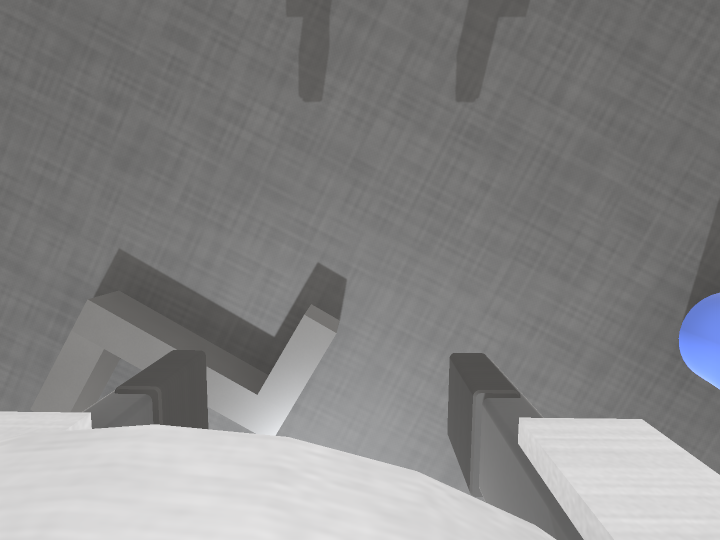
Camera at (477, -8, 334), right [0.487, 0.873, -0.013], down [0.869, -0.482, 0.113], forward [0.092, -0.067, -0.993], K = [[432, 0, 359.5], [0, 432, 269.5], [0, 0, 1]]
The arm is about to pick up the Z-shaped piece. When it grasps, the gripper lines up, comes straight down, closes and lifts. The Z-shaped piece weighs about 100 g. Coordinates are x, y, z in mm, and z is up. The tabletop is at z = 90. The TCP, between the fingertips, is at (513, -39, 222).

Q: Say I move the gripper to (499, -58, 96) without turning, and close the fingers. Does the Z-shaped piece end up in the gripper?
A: No
